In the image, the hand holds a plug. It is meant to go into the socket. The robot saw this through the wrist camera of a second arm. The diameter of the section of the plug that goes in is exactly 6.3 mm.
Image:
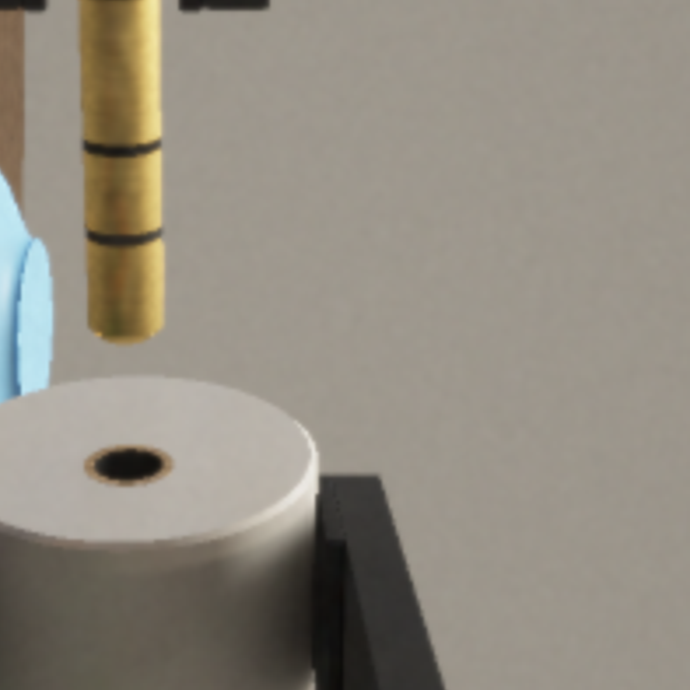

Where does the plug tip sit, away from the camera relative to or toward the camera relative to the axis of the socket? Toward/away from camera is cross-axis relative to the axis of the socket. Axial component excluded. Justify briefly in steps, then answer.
Tip at (125, 334), socket at (128, 465)
Gap along the axis ≈ 18.6 mm
Pushed straight in, it lands at (130, 526)
Its miss has a component of 61.7 px toward the camera
Scale that way ≈ 5.11 px/mm
Offset = 61.7 / 5.11 = 12.1 mm
Answer: Toward
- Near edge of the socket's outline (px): (129, 481)
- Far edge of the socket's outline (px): (128, 449)
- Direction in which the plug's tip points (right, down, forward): [0.00, 0.93, 0.36]
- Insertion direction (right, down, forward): [0.00, 0.93, 0.37]
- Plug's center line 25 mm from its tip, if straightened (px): (118, 43)
